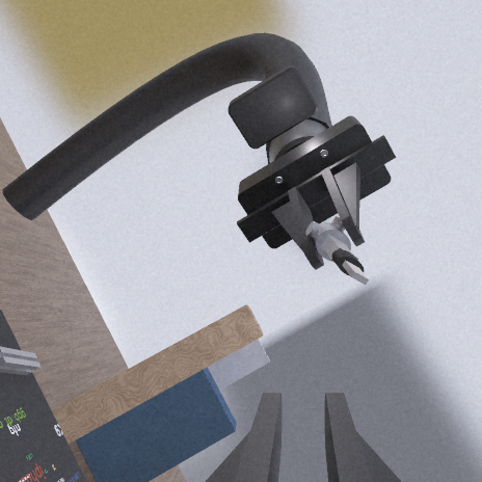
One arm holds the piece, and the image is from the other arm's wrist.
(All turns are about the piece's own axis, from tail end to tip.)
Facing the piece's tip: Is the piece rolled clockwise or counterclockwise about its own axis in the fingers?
counterclockwise
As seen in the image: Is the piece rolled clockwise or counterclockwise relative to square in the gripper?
counterclockwise
